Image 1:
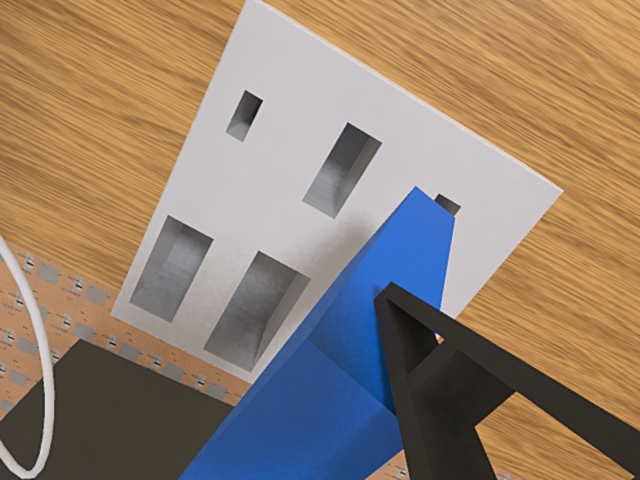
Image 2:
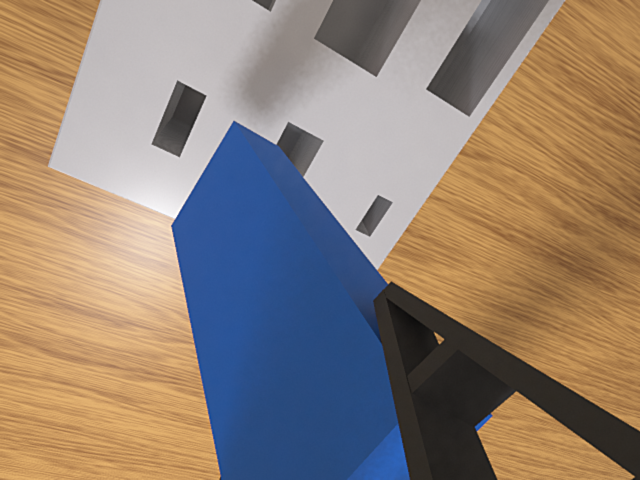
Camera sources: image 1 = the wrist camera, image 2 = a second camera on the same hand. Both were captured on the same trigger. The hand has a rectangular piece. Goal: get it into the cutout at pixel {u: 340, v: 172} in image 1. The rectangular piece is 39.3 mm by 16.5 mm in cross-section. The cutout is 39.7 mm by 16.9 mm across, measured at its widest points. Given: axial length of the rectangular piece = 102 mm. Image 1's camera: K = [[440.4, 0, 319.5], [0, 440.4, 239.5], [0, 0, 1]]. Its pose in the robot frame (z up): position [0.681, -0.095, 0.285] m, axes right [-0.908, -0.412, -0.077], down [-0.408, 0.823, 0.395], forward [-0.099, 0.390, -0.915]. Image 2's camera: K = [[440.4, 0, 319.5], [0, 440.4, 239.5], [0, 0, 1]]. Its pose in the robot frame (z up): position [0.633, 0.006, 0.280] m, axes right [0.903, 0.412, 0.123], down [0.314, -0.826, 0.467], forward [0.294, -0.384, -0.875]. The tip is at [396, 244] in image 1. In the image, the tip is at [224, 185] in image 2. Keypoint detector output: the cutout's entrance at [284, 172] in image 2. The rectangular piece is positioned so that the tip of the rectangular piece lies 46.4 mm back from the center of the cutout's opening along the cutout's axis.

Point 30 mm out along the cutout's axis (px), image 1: [338, 193]
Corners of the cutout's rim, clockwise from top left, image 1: [347, 121], [382, 142], [334, 219], [301, 201]
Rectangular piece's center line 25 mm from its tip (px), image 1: [382, 269]
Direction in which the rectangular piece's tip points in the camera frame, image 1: [0.32, -0.28, 0.91]
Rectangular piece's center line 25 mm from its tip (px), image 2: [242, 225]
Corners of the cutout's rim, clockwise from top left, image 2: [288, 121], [324, 140], [280, 217], [246, 202]
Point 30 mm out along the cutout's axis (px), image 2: [288, 199]
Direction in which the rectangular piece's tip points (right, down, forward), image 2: [-0.36, -0.53, 0.77]
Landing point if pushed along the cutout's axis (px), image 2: [232, 145]
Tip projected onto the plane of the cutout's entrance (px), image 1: [387, 201]
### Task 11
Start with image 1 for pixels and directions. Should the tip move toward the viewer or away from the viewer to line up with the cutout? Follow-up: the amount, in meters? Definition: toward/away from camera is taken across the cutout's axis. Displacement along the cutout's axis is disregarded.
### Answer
0.0143 m toward
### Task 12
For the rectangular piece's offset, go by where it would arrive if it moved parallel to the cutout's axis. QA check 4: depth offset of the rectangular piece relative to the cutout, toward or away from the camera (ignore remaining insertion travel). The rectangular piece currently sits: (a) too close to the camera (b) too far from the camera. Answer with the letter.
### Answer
b
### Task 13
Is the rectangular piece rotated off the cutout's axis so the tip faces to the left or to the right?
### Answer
Right
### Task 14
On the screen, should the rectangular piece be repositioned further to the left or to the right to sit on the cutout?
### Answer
It should be repositioned further to the left.
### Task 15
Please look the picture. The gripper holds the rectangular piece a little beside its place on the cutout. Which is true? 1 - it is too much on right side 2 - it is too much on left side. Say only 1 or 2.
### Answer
1
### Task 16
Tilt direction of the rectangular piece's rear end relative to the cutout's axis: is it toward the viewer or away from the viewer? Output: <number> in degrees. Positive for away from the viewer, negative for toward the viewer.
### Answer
-7
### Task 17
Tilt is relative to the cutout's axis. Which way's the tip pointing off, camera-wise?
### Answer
Away from the camera.
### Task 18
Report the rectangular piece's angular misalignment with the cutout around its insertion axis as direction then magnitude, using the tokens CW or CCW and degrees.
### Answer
CW 6
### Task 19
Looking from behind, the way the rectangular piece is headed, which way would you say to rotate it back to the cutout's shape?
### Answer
Counterclockwise.
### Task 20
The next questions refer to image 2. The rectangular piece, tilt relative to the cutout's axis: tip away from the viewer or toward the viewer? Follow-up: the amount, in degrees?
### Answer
5° toward
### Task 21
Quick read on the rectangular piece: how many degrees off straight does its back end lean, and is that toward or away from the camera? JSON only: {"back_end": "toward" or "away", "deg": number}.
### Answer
{"back_end": "away", "deg": 5}
